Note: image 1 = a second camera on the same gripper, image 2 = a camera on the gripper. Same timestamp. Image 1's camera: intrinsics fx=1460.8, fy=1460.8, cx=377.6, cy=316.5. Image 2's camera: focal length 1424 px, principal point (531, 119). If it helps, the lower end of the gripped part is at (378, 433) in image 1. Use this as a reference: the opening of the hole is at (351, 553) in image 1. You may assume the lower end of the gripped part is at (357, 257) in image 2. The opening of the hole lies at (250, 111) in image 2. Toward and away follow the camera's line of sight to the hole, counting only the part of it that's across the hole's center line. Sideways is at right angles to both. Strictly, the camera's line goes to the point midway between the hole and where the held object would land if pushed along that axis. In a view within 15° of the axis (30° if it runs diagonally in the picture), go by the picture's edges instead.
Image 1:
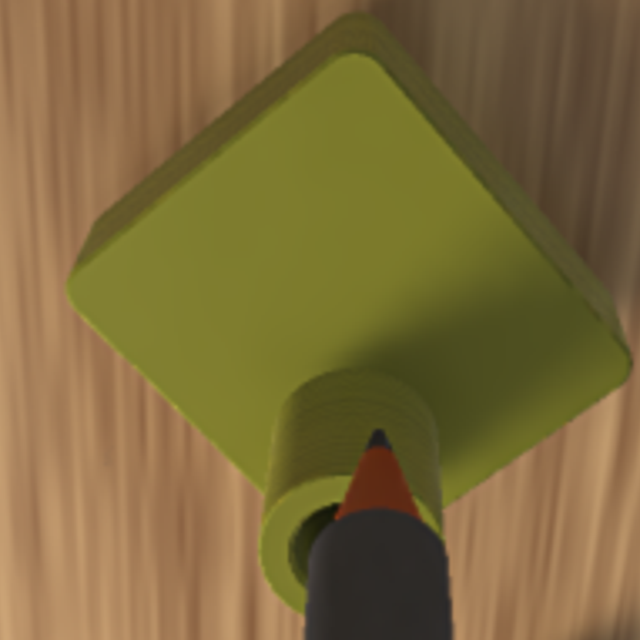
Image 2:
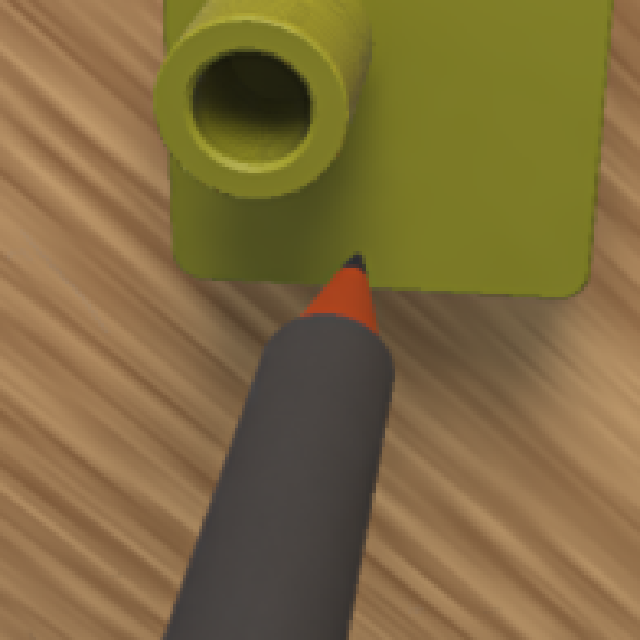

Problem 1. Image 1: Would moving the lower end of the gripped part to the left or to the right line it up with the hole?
left
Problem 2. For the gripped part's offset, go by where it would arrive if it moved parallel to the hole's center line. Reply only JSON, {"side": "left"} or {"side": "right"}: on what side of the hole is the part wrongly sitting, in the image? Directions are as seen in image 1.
{"side": "right"}
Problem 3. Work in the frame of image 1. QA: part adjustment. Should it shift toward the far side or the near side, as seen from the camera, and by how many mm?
Far side, 25.5 mm
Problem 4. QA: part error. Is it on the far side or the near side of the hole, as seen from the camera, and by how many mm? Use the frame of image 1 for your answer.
Near side, 25.5 mm
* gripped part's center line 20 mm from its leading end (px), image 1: (378, 512)
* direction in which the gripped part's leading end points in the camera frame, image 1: [0.00, -0.44, 0.90]
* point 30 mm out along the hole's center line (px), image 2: (206, 195)
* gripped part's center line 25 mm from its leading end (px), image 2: (334, 344)
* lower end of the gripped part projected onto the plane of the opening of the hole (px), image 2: (363, 236)
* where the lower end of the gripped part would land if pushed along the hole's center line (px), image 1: (378, 408)
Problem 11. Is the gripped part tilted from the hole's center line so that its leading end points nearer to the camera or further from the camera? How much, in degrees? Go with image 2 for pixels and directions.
0.0 degrees
